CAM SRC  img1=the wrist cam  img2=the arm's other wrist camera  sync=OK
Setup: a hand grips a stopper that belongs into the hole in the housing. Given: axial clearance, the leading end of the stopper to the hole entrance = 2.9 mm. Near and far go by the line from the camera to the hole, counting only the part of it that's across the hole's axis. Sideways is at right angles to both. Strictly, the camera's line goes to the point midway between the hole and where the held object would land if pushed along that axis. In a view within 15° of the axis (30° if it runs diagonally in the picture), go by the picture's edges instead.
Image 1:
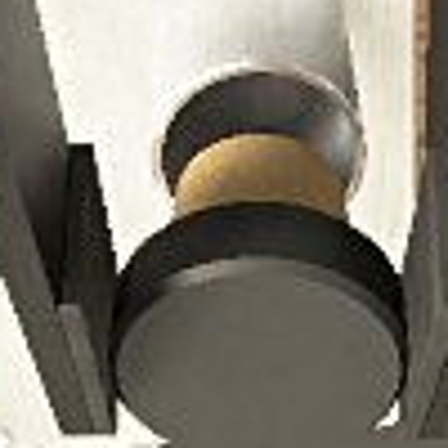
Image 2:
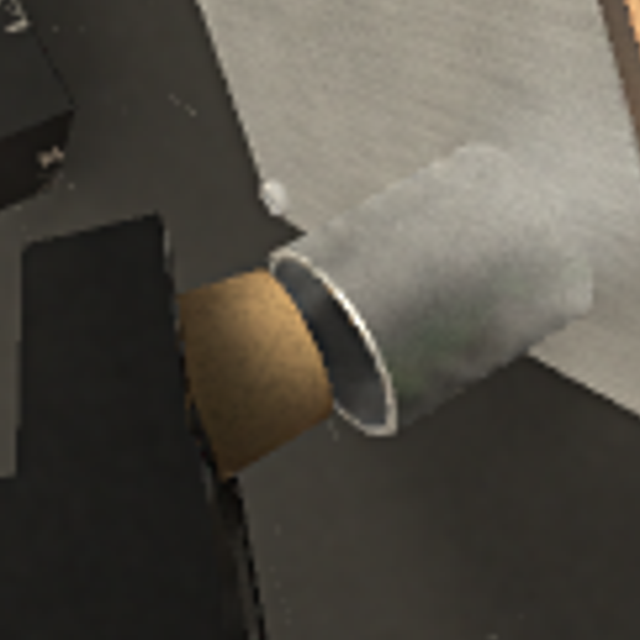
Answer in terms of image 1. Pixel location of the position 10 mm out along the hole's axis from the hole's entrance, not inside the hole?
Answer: (261, 211)
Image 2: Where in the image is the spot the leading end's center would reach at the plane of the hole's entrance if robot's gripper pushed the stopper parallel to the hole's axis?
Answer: (311, 331)
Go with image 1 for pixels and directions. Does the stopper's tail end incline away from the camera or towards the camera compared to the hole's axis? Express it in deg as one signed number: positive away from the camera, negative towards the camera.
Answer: +6
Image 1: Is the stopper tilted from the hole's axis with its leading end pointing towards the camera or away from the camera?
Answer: towards
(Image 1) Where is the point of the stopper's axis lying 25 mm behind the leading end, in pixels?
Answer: (258, 365)
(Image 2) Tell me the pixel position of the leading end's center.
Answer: (291, 343)
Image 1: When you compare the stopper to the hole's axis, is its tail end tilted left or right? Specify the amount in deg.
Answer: left, 2°
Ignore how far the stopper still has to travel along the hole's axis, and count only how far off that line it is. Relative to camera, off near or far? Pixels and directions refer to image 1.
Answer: Far
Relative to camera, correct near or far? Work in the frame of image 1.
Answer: Near
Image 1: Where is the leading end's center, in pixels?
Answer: (260, 201)
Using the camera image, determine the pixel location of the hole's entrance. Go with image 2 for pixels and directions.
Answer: (327, 343)
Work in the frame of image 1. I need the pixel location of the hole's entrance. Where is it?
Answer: (258, 160)
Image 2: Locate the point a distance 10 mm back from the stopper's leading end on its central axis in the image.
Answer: (217, 376)
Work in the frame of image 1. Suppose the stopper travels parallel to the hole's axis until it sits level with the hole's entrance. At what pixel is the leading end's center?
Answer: (259, 187)
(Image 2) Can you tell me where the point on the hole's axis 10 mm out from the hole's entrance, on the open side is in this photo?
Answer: (258, 384)
